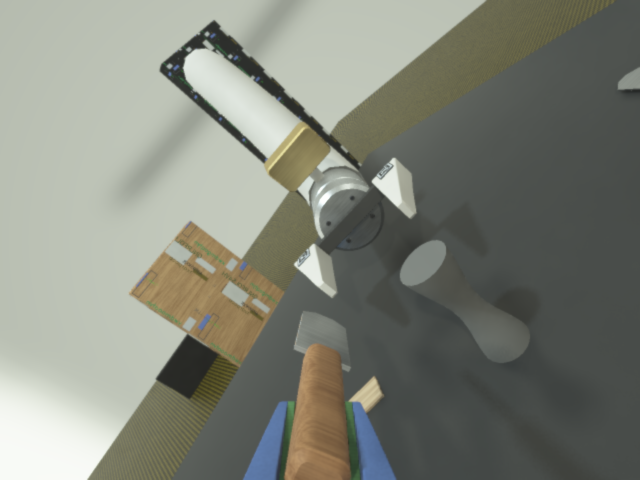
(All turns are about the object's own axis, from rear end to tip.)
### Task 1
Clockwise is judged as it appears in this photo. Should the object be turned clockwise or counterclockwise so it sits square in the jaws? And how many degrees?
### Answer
23° counterclockwise
